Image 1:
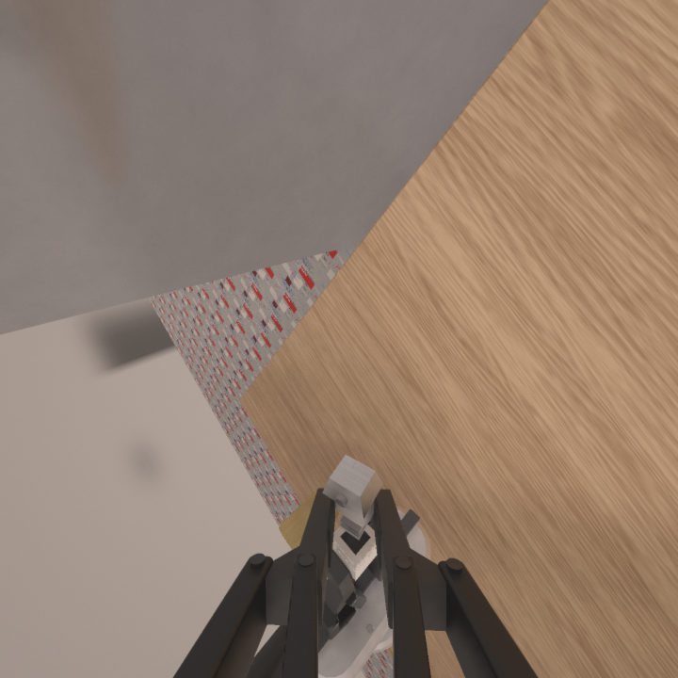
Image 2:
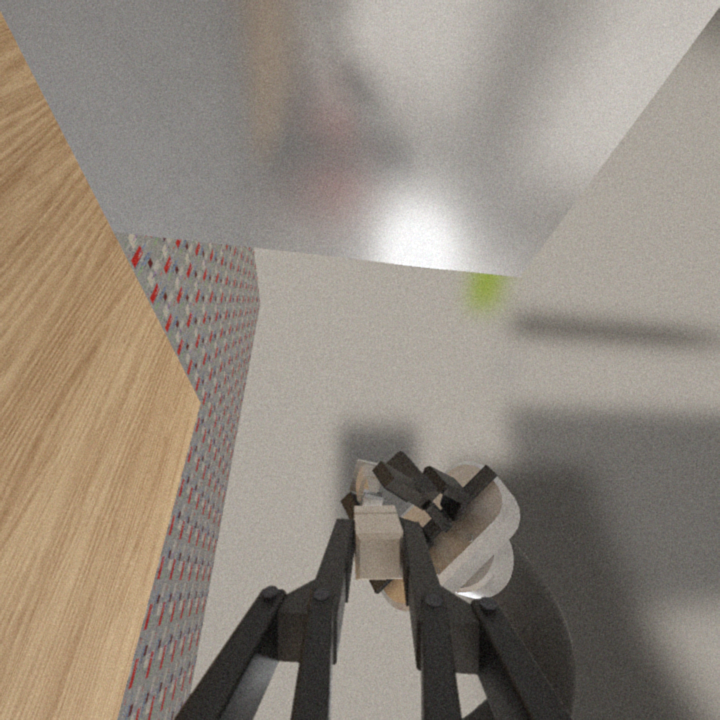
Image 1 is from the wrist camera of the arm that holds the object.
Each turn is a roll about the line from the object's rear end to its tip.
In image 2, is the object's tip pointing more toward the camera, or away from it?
Toward

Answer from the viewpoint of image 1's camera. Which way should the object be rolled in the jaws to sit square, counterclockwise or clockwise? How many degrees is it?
32 degrees counterclockwise
